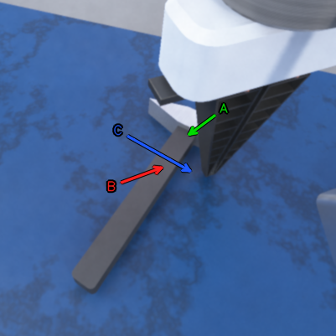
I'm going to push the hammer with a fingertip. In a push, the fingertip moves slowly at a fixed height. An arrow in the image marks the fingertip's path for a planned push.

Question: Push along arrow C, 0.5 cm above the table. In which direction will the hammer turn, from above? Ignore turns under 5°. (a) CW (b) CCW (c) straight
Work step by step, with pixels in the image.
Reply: The push goes from (128, 136) to (189, 170).
In the image, it goes mostly right.
The center of mass is at (189, 134). Projected to the push's height, it's at (188, 138).
The push's line passes below the center of mass.
Pushing right, below the center of mass, turns it counterclockwise.
Answer: b
